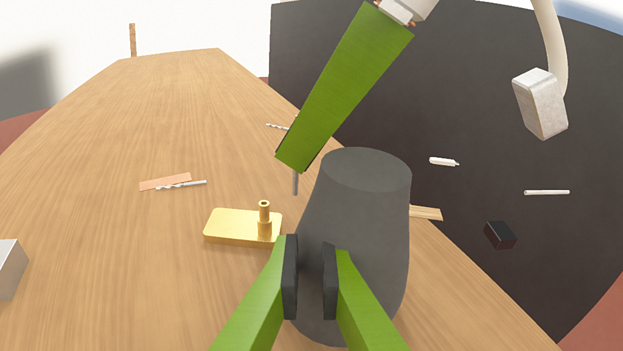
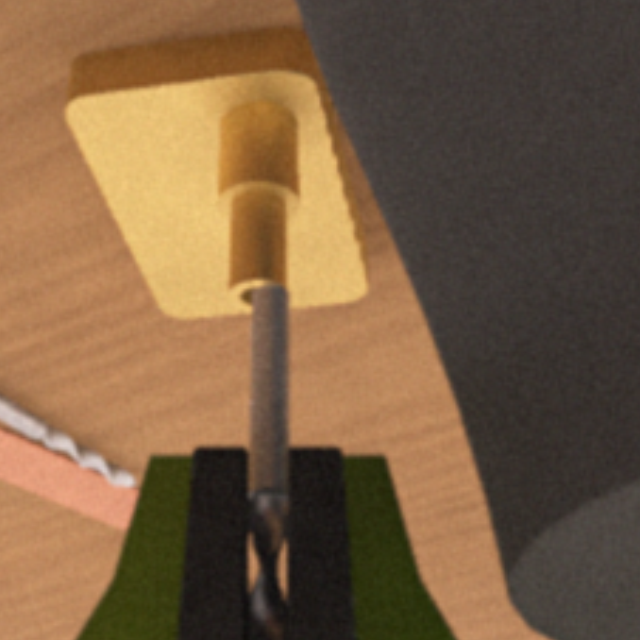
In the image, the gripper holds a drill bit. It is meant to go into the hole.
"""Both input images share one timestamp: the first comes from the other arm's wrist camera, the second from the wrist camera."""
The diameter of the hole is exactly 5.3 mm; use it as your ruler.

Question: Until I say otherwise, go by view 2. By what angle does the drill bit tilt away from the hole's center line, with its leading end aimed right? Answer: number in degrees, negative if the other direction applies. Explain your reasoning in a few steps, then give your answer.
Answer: Leading end at (271, 291)
30 mm back along its center line: (269, 522)
If it were straight, that would be at (270, 522)
The difference has a component of 1.5 px left
At about 9.08 px/mm, that's 1.5 / 9.08 = 0.2 mm
Its tail end leans asin(0.2 / 30) = 0° that way
Answer: 0
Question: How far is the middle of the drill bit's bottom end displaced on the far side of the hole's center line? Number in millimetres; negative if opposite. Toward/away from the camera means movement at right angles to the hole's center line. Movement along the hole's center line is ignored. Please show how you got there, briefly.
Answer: View 2: leading end at (271, 291), hole at (257, 296)
View 1: leading end at (294, 194), hole at (263, 203)
Let g be the gap along the axis, d the offset away from view 2's camera, and s the offset to the right in view 2
s ≈ 1.8 mm
In view 2 it looks -0.6 mm out along the axis: 0.85 g + 0.53 d = -0.6
In view 1 it looks 23.0 mm across the axis (right is positive): -0.93 d - 0.37 s = 23.0
Solving: g = 15.2 mm, d = -25.4 mm
Answer: -25.4
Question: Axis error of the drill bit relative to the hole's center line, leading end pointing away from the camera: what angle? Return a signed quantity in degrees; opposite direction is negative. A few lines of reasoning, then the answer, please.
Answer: If it were straight, the drill bit would be seen about 58° from end-on
It's seen about 58° from end-on
Its tail end leans 58 - 58 = 0°
Answer: 0
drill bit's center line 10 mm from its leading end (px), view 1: (295, 183)
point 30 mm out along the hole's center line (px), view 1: (263, 170)
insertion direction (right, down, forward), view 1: [-0.07, 0.86, 0.51]
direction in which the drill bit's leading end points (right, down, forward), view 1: [-0.07, 0.86, 0.50]
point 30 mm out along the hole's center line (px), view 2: (256, 490)
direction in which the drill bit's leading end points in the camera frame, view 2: [0.01, -0.79, 0.61]
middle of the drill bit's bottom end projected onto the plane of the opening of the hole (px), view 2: (271, 192)
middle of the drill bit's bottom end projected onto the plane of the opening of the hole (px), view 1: (294, 210)
